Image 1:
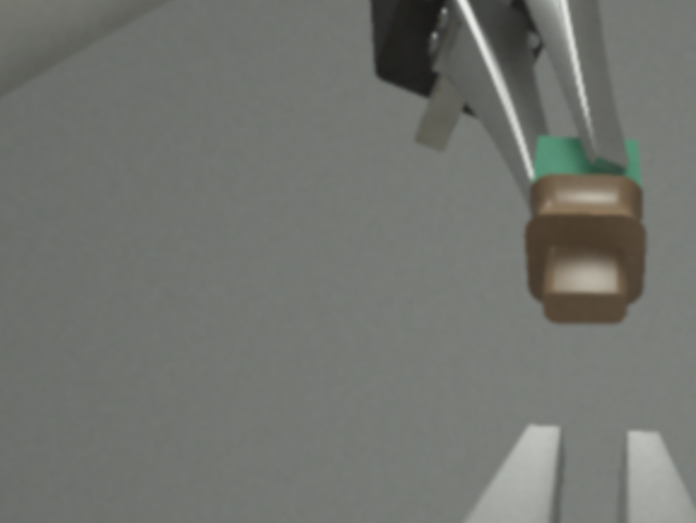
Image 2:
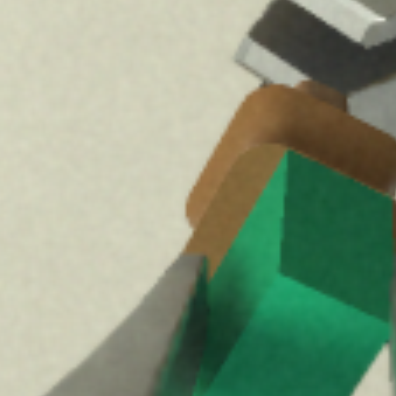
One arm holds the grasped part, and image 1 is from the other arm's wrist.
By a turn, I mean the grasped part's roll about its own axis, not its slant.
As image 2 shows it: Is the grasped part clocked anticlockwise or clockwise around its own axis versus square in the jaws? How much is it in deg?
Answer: 28 degrees clockwise
